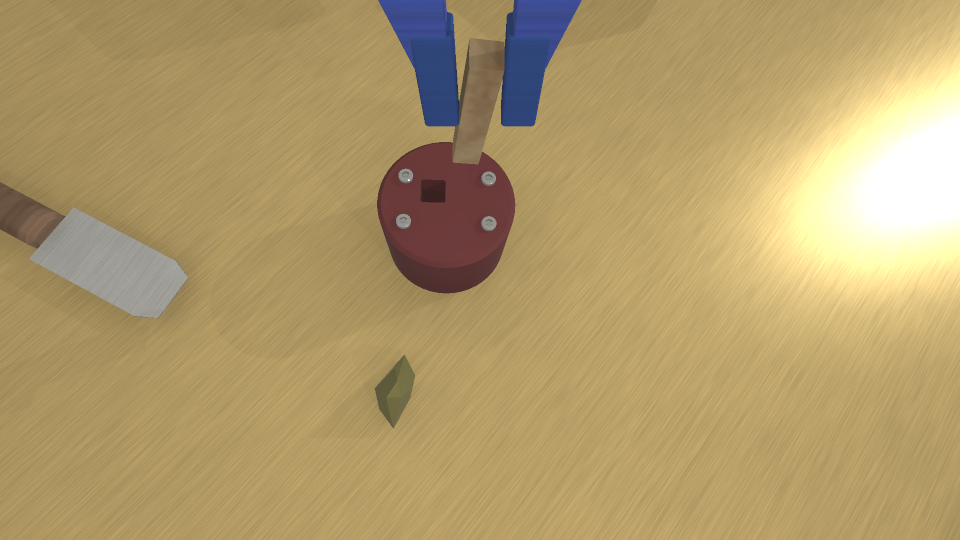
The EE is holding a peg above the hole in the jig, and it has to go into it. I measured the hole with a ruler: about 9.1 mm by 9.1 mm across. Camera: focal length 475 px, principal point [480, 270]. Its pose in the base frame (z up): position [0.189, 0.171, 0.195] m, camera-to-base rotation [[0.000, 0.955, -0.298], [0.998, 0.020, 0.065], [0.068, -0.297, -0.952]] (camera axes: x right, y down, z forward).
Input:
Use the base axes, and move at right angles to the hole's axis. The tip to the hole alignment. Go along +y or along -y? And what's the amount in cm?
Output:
-y, 1.1 cm
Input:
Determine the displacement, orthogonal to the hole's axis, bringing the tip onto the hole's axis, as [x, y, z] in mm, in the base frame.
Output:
[0.1, -10.8, 0.0]
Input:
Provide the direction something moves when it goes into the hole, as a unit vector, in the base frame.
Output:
[0.00, 0.00, -1.00]
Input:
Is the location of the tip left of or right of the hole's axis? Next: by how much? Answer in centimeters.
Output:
right, 1.1 cm
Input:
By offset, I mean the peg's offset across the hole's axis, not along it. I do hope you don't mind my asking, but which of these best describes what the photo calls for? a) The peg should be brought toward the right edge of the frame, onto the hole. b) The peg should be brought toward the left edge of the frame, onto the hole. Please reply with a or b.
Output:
b
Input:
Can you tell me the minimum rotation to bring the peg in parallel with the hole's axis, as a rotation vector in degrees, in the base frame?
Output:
[4, 0, 0]
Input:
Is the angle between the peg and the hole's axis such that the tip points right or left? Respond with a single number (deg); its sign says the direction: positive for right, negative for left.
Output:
-4
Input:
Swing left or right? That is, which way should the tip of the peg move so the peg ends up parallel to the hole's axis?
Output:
right
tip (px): [465, 151]
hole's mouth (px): [433, 191]
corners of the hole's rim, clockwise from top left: [421, 179], [445, 180], [445, 202], [420, 202]
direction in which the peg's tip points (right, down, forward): [-0.14, 0.29, 0.94]
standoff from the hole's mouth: 2.7 cm
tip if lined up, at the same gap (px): [430, 150]
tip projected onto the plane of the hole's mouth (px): [462, 191]
